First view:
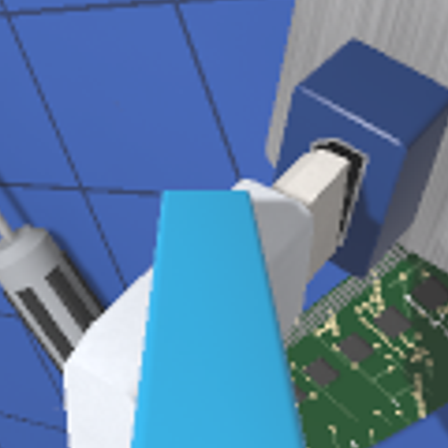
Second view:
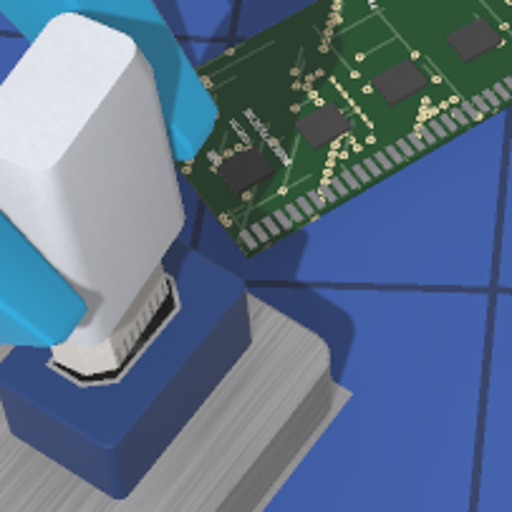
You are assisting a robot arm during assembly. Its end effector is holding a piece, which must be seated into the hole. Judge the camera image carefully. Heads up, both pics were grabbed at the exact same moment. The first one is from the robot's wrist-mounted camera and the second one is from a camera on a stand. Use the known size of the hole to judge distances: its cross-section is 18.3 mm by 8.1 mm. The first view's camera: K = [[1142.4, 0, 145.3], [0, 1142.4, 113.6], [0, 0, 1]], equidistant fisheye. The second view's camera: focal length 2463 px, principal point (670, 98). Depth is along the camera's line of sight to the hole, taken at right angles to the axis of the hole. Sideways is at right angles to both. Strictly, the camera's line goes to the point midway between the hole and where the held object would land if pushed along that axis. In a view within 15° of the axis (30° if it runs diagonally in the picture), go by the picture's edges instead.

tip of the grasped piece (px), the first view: (321, 196)
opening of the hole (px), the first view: (329, 187)
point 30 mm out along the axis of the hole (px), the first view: (212, 303)
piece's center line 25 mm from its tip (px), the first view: (230, 294)
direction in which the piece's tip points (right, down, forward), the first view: [0.59, -0.49, 0.64]
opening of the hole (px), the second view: (121, 327)
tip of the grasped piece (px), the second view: (118, 319)
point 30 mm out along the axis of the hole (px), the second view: (98, 211)
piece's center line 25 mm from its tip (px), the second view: (90, 220)
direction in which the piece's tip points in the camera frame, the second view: [-0.05, 0.56, 0.83]
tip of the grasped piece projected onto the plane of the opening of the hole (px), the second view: (120, 328)
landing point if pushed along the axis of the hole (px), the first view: (330, 187)

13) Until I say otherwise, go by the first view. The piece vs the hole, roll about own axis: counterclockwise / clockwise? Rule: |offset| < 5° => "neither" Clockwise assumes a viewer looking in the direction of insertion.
counterclockwise

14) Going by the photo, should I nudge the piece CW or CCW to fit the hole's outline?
Nudge it 6° CW.

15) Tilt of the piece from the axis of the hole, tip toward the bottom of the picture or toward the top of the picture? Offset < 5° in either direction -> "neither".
neither

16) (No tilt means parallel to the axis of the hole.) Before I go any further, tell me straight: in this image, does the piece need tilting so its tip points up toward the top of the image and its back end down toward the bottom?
No

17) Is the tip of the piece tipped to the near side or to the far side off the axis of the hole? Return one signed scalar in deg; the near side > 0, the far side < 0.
-2

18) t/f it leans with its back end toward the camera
true

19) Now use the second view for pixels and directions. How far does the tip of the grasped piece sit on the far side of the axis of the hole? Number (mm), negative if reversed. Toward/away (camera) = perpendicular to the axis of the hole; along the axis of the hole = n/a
-0.1
